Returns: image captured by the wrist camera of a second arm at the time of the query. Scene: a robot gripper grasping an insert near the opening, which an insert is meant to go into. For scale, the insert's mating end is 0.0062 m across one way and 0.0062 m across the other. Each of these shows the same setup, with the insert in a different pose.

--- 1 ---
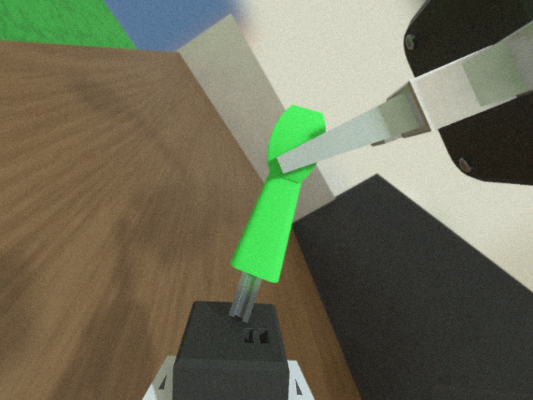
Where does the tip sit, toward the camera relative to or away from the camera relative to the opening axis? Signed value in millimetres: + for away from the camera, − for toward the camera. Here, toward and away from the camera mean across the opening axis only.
7
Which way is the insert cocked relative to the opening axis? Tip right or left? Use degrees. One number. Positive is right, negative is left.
-15
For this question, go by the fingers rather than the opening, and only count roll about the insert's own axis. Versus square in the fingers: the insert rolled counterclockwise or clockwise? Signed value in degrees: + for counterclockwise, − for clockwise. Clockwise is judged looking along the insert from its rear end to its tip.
0
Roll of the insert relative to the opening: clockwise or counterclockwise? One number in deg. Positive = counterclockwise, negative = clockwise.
-11
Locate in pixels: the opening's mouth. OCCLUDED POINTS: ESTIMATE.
(256, 335)
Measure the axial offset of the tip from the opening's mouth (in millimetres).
2 mm

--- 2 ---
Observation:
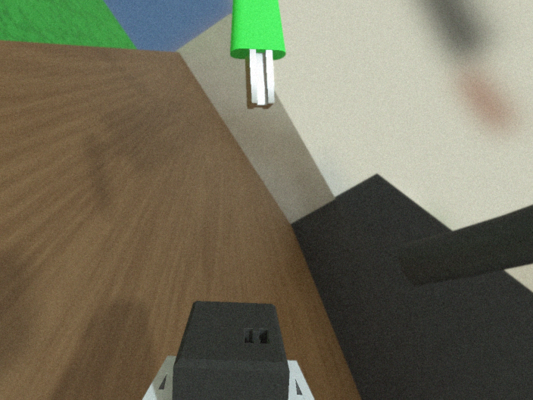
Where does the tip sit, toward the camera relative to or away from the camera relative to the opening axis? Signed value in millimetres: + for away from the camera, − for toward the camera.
0
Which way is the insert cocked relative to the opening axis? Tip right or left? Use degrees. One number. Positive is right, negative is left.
5
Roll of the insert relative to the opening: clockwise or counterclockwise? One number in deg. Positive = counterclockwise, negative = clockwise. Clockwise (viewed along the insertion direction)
11
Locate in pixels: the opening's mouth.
(256, 335)
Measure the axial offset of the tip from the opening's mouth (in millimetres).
66 mm

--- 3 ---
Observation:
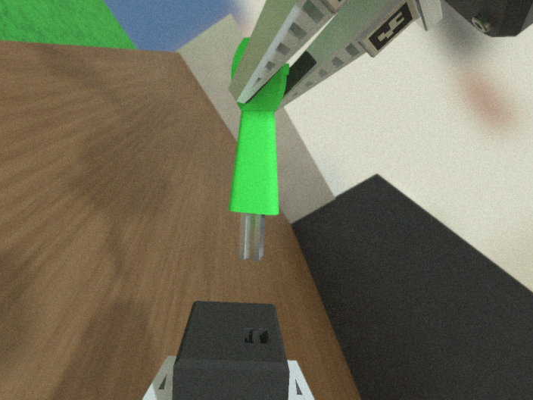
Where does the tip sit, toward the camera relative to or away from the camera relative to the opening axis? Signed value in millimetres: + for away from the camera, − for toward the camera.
8
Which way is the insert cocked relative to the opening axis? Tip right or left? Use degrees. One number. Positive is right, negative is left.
0
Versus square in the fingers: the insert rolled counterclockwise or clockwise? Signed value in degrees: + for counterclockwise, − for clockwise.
20
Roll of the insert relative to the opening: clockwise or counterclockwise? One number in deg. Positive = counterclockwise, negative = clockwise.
-16
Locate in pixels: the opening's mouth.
(256, 335)
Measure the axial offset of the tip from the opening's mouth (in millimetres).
20 mm

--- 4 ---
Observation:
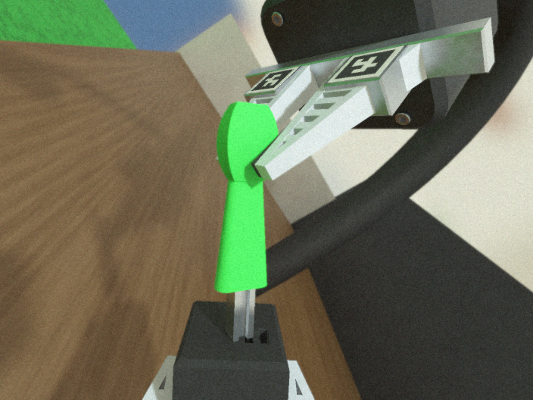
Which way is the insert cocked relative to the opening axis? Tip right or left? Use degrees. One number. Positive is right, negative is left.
0
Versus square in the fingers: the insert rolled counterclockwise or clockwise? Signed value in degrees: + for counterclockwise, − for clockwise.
-15
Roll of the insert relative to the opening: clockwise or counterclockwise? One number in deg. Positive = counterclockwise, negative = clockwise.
24
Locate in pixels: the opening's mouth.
(256, 335)
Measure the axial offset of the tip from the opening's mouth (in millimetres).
0 mm

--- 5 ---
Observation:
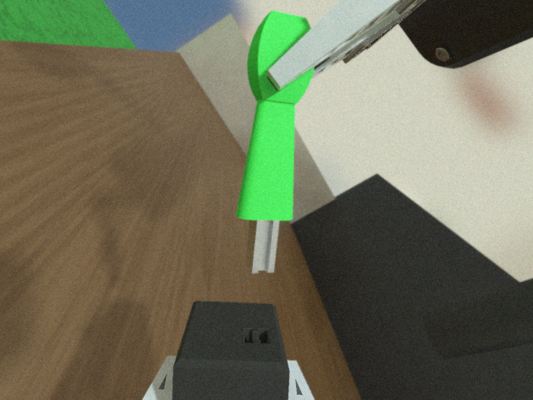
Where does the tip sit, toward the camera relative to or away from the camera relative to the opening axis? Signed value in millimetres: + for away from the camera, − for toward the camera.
-3
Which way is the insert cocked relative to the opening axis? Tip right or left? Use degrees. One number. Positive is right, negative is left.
-3
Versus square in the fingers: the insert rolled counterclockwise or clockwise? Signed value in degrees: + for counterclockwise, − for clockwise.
16
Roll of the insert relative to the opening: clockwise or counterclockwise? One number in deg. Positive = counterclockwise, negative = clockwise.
16
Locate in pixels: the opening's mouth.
(256, 335)
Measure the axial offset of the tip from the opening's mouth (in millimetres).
21 mm

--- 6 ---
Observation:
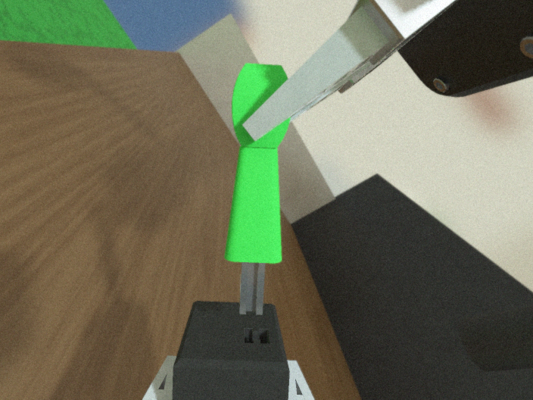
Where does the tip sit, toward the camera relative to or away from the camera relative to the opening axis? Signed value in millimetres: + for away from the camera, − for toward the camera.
-3
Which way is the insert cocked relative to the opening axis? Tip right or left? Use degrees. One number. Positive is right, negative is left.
0
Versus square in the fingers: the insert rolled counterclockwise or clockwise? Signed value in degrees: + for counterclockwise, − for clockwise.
8
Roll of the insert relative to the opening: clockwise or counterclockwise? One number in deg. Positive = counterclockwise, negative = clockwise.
1
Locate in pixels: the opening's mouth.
(256, 335)
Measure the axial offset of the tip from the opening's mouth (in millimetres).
9 mm

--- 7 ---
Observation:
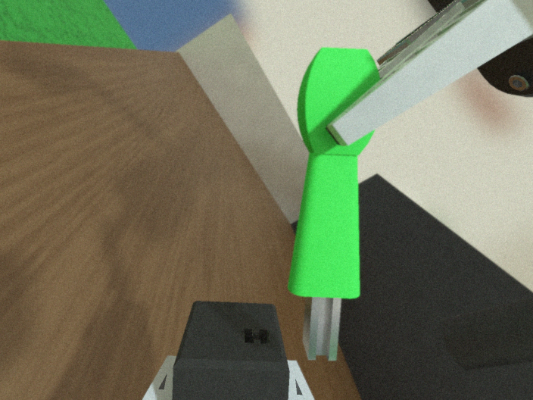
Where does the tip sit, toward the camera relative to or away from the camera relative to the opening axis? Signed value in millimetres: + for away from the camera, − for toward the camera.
-17
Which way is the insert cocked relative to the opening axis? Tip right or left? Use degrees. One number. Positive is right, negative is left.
0
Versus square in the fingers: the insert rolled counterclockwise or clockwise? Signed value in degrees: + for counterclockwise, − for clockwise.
0
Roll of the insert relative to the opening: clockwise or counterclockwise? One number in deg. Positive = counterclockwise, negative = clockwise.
0
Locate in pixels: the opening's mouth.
(256, 335)
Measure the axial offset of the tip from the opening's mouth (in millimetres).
9 mm

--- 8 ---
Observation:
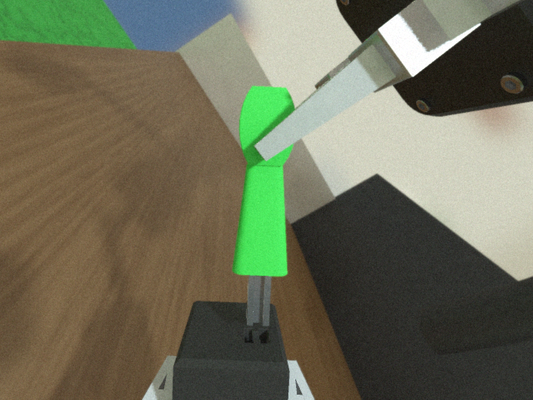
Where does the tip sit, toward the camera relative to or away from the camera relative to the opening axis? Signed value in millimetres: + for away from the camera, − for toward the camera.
0
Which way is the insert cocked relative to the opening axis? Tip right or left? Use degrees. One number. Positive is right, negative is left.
0
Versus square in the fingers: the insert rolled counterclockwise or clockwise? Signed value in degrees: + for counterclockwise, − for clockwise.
0
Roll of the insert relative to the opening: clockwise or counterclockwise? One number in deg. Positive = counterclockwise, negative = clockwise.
0
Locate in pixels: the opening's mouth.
(256, 335)
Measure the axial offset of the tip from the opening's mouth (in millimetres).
5 mm
